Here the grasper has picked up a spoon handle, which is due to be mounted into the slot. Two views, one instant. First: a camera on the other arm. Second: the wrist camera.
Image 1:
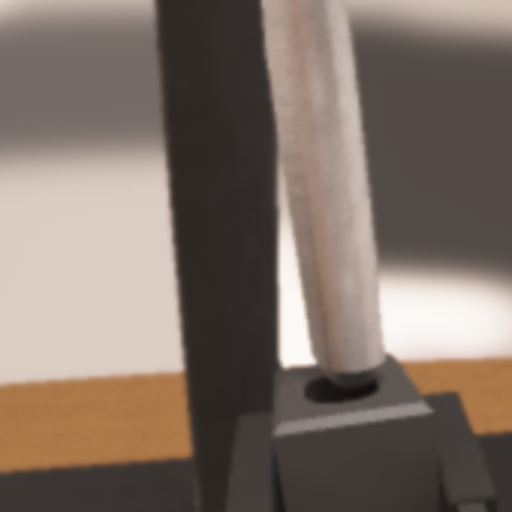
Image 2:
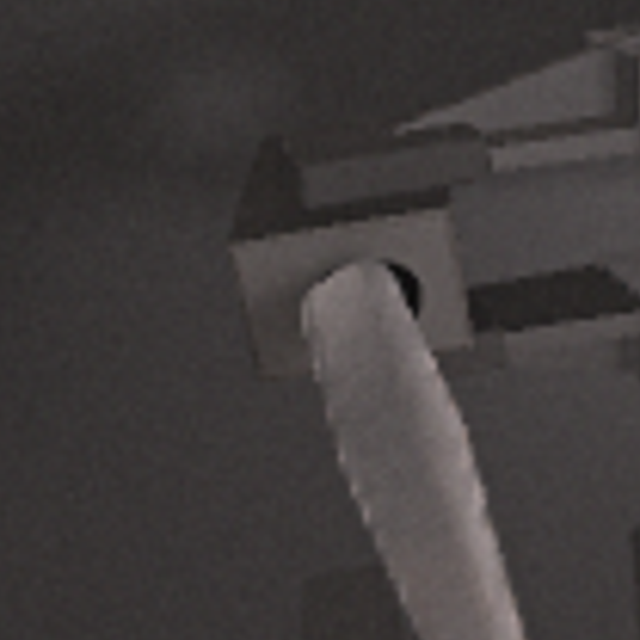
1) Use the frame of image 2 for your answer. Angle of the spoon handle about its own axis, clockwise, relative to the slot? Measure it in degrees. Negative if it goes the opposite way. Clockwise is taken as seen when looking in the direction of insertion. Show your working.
Across its leading end, its midline runs from (321, 309) to (371, 277)
Matched to the slot, that would run from (316, 300) to (375, 287)
So it's rolled about 21° anticlockwise
Answer: -21

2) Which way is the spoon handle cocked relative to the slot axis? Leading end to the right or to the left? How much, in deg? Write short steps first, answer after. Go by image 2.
Leading end at (346, 293)
50 mm back along its center line: (396, 429)
If it were straight, that would be at (336, 439)
The difference has a component of 59.7 px to the right
At about 8.23 px/mm, that's 59.7 / 8.23 = 7.3 mm
Its tail end leans asin(7.3 / 50) = 8° that way, so its leading end points to the left
Answer: Left, 8 degrees

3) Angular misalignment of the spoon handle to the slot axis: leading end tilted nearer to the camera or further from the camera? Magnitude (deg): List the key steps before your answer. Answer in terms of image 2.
Leading end at (346, 293)
50 mm back along its center line: (396, 429)
If it were straight, that would be at (336, 439)
The difference has a component of 10.6 px nearer to the camera
At about 7.34 px/mm, that's 10.6 / 7.34 = 1.4 mm
Its tail end leans asin(1.4 / 50) = 2° that way, so its leading end points further from the camera
Answer: Further, 2 degrees

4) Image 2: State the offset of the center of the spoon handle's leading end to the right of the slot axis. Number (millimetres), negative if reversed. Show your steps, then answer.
Leading end at (346, 293), slot at (366, 300)
Gap along the axis ≈ 0.8 mm
Pushed straight in, it lands at (346, 291)
Its miss has a component of 20.9 px to the left
Scale that way ≈ 6.49 px/mm
Offset = 20.9 / 6.49 = 3.2 mm
Answer: -3.2

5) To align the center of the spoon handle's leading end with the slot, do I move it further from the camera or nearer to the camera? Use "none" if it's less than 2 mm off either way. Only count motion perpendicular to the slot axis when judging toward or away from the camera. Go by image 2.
none
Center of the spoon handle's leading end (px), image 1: (349, 376)
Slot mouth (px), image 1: (340, 387)
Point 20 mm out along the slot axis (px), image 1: (324, 268)
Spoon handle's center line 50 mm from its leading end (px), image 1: (311, 74)
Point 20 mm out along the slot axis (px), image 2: (365, 350)
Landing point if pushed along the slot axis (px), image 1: (350, 380)
